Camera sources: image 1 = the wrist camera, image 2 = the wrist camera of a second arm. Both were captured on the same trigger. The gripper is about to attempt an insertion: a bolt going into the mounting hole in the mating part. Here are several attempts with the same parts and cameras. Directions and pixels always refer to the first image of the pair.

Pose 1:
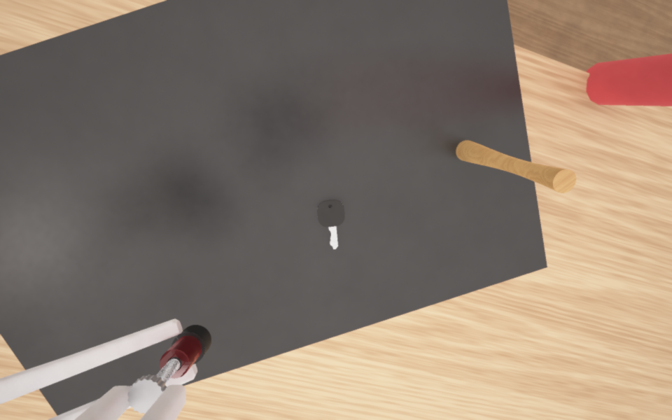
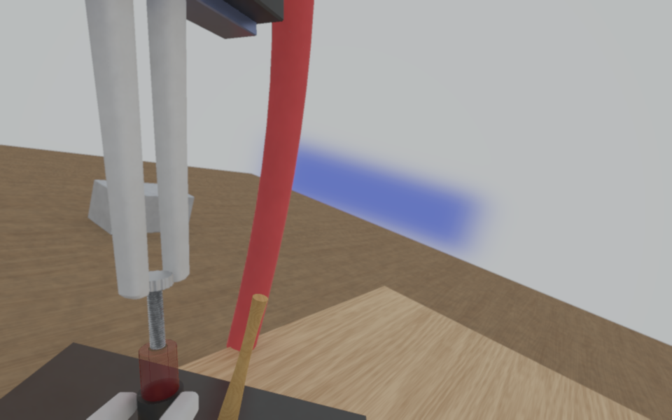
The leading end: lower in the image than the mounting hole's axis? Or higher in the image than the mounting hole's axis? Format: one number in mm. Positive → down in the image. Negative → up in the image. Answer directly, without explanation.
0.0

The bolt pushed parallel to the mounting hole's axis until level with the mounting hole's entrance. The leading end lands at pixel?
[174, 364]

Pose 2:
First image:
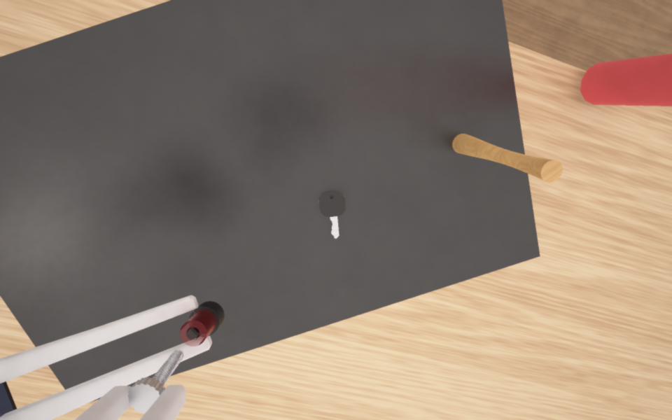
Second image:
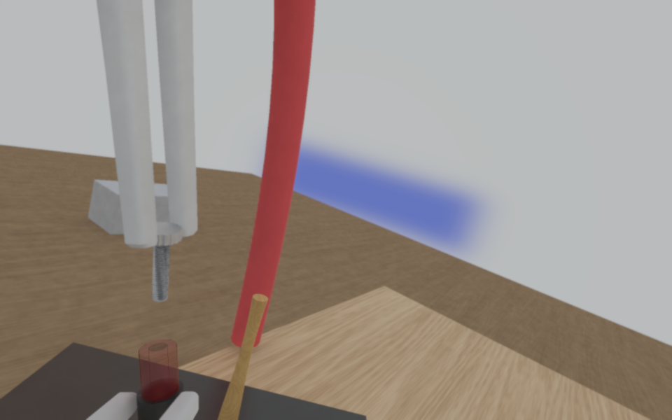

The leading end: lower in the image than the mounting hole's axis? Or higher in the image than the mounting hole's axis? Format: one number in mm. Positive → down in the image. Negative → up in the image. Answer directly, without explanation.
+2.0

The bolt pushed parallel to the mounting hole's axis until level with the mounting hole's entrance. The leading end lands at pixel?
[193, 338]

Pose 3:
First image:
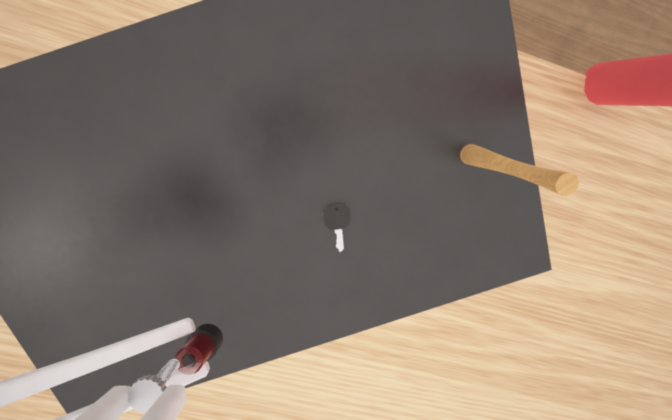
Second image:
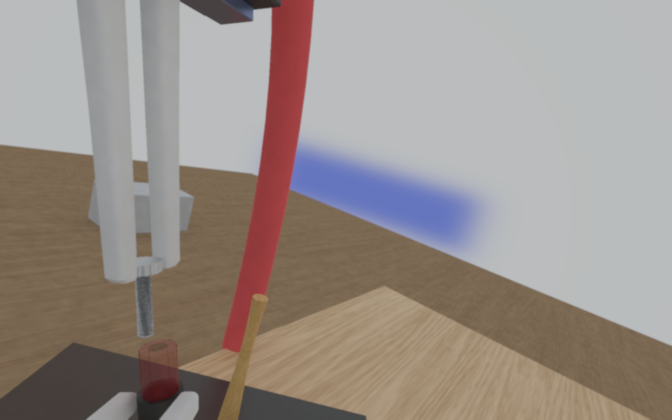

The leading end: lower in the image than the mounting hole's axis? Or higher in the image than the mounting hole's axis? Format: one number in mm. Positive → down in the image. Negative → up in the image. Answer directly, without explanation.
-1.2

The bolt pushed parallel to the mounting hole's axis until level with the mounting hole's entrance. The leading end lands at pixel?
[179, 358]

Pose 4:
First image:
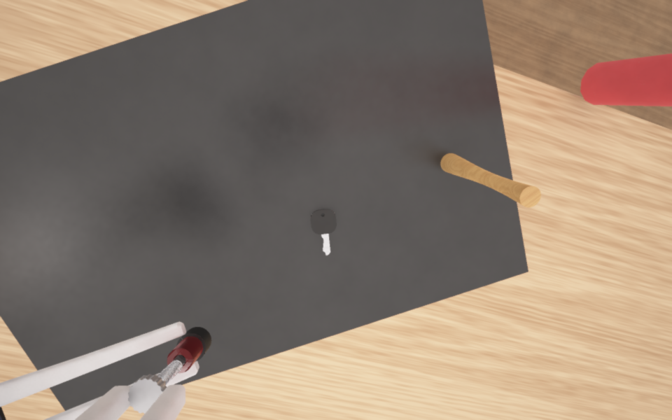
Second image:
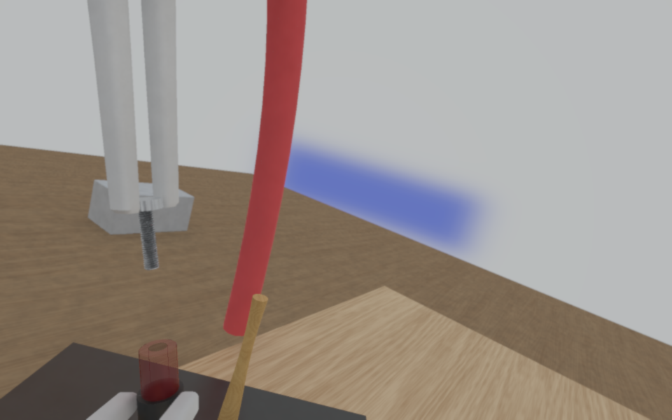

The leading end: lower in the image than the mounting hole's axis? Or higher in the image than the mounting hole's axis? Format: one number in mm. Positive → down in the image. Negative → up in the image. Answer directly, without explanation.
-8.4

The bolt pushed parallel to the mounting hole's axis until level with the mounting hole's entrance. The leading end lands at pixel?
[196, 343]

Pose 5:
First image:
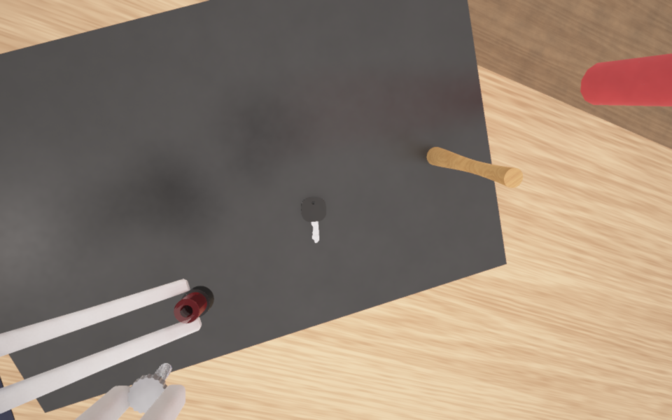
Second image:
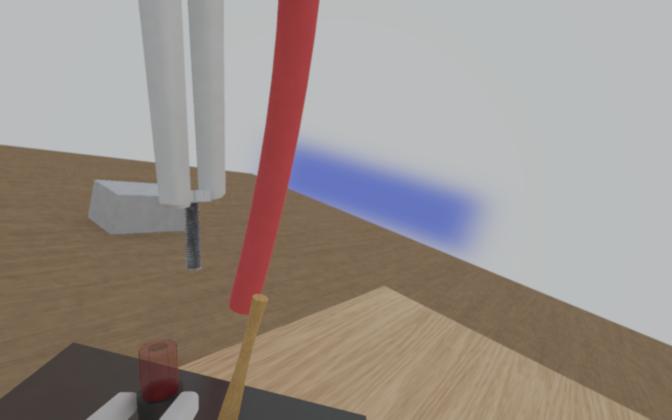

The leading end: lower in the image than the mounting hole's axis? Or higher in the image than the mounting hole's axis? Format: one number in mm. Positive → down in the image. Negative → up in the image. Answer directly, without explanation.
+16.1

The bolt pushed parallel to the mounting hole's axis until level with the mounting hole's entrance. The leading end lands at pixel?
[186, 344]
